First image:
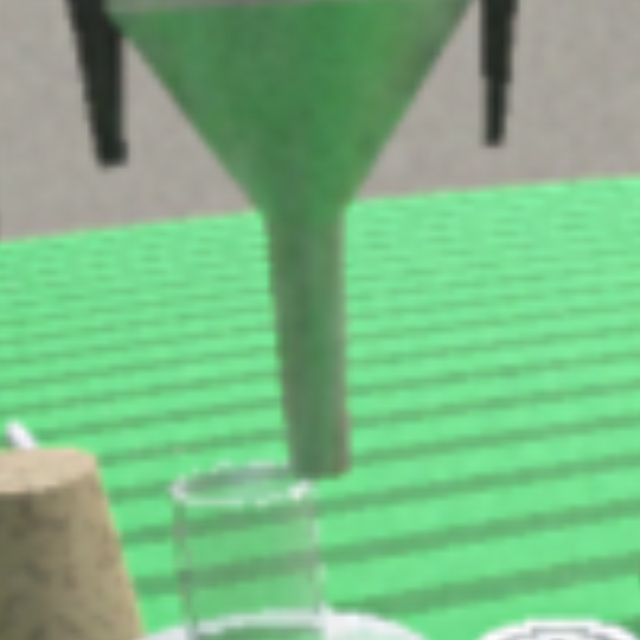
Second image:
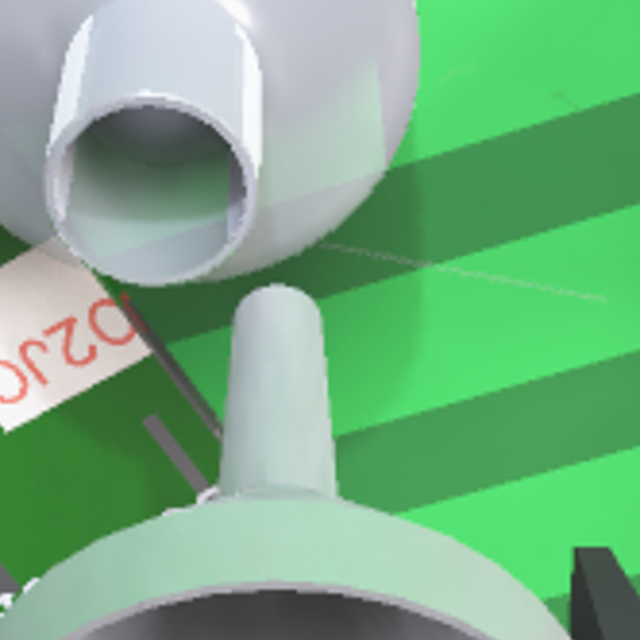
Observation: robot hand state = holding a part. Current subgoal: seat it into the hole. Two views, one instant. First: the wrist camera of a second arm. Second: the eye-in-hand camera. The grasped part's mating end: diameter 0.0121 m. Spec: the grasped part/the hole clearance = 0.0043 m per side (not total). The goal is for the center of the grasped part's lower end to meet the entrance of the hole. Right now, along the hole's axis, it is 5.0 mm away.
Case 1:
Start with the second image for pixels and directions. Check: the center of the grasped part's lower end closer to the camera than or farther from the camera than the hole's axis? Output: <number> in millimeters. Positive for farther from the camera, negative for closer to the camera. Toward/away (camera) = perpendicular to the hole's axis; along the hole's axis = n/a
12.5

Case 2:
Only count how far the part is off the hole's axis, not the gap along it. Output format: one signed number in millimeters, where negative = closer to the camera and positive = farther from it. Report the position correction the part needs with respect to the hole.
-12.5

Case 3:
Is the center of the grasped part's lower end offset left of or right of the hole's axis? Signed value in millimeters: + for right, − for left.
14.5

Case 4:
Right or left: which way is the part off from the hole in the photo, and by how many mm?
Right, 14.5 mm
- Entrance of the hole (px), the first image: [242, 482]
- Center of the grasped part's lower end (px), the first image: [320, 472]
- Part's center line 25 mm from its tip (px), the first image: [309, 310]
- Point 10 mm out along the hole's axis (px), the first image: [237, 422]
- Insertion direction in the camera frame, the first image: [0.01, 0.94, 0.35]
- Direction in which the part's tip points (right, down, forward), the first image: [0.01, 0.94, 0.35]
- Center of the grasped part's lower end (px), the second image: [277, 323]
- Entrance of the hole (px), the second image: [150, 193]
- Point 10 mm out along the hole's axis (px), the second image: [145, 237]
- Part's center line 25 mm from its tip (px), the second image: [277, 452]
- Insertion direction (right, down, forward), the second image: [0.00, -0.54, 0.84]
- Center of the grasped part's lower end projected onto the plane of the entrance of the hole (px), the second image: [277, 300]
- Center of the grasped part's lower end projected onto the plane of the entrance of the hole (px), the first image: [322, 503]

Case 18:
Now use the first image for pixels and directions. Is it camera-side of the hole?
Yes.

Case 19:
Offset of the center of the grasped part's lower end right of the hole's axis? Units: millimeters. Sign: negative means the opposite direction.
12.3

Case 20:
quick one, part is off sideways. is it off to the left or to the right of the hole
to the right
